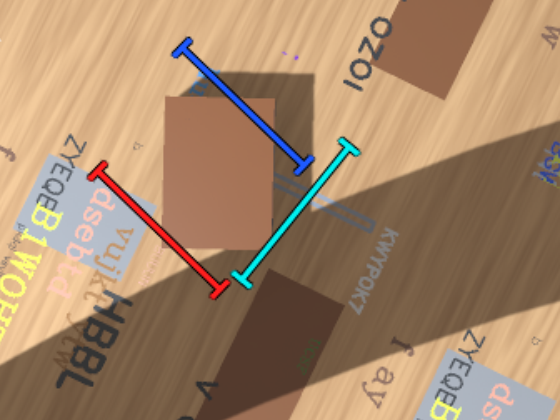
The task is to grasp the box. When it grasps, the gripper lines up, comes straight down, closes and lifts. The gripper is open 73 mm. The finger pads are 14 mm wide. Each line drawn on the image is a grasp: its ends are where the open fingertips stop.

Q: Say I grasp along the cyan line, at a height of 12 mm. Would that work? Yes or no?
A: No
